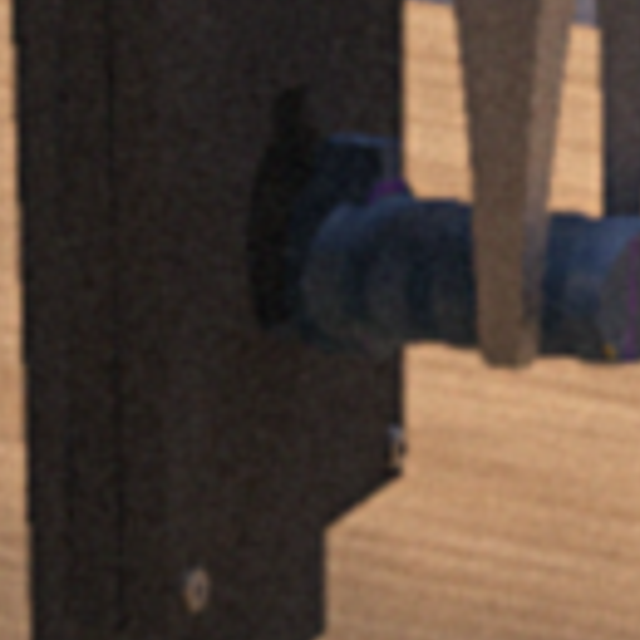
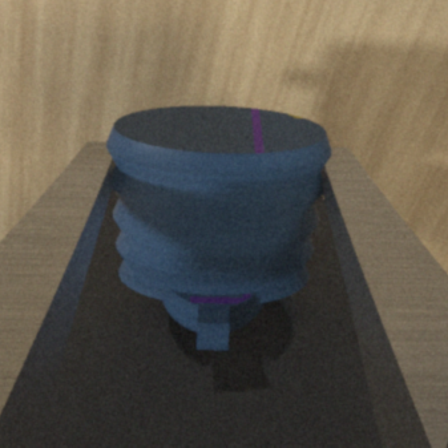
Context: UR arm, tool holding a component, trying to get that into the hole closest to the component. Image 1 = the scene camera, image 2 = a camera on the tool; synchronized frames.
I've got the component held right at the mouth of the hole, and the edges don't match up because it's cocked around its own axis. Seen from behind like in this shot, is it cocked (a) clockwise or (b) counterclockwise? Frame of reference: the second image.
a

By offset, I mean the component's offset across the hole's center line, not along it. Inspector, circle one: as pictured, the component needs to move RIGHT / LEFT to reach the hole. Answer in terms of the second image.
Right

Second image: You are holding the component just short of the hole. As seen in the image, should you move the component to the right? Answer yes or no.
Yes

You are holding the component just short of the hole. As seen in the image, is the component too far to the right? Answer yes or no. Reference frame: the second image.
No

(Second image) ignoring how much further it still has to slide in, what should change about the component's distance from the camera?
make it closer
